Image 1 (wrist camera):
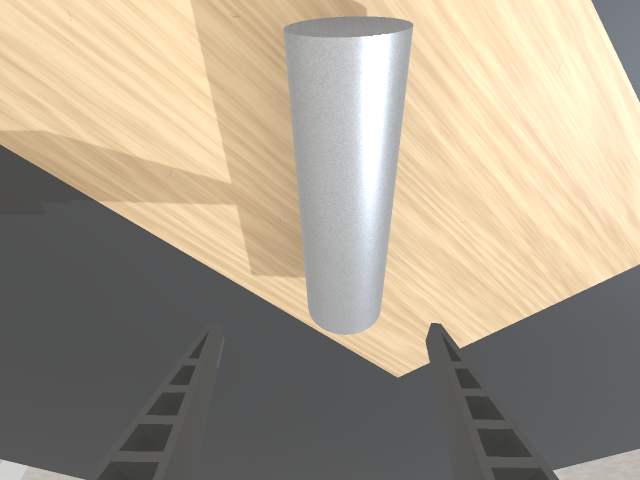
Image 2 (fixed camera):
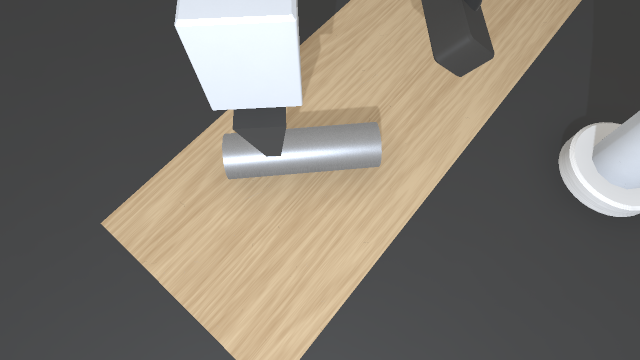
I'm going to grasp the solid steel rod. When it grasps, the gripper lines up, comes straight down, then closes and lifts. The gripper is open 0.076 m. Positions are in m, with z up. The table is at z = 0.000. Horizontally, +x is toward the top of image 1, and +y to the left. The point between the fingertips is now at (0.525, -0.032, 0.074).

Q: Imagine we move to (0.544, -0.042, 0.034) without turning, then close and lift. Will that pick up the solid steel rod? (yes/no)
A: no

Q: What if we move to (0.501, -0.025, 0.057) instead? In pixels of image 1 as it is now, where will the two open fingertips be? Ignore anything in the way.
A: (224, 331) and (392, 333)

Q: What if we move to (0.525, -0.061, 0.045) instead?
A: (304, 274) and (480, 276)
